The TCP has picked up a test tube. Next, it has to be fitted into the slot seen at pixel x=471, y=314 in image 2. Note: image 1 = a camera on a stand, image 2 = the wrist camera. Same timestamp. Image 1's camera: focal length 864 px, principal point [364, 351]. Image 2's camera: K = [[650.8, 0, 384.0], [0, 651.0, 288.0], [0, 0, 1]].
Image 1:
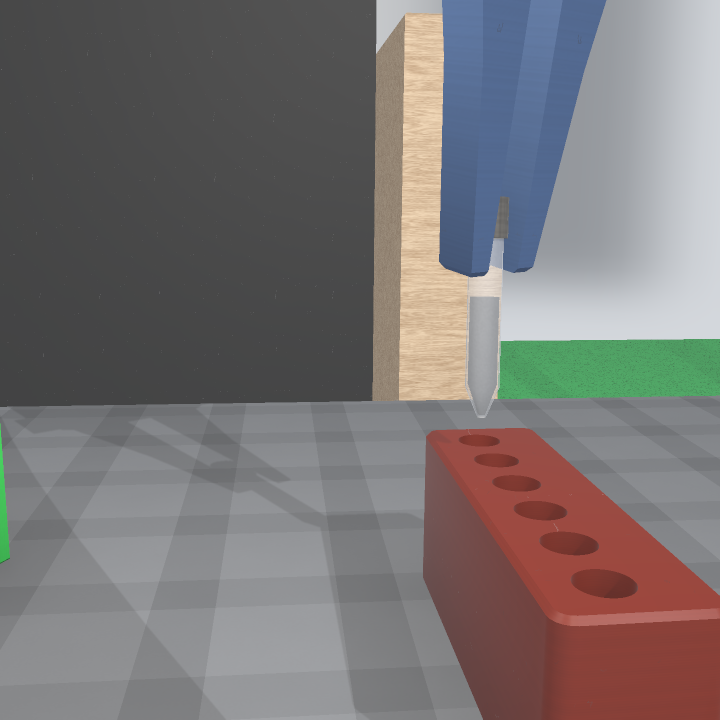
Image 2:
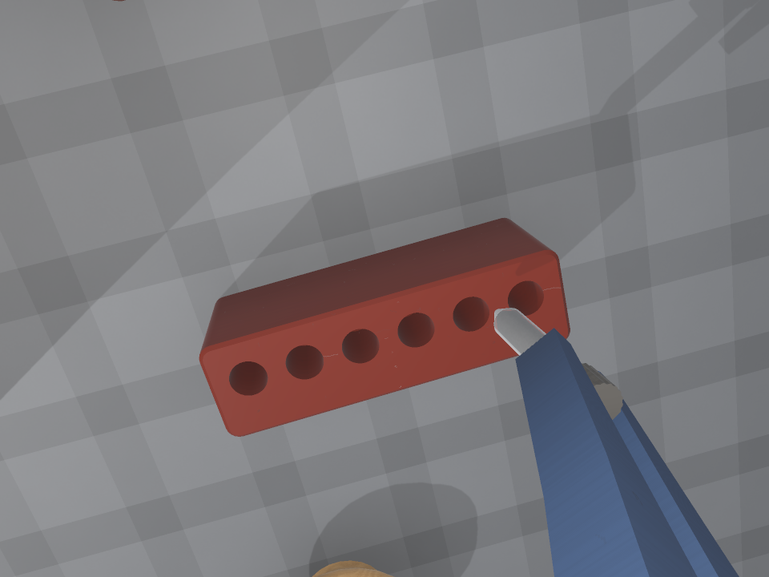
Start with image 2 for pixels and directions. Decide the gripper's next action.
Tilt the test tube's back end 5.0° to the left, pivoting on its tip. Shift the test tube 6 mm to the left and 5 mm toward the bottom of the picture. Then push it straight in.
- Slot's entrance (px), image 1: [496, 460]
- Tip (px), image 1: [481, 417]
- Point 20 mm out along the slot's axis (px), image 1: [498, 393]
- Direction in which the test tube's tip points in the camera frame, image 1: [-0.01, 0.99, 0.10]
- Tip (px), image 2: [497, 312]
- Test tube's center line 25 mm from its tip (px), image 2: [529, 342]
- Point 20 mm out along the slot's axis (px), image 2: [487, 337]
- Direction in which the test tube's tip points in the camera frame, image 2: [-0.22, -0.32, 0.92]
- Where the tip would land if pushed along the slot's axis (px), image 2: [488, 300]
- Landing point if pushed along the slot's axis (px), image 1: [480, 453]
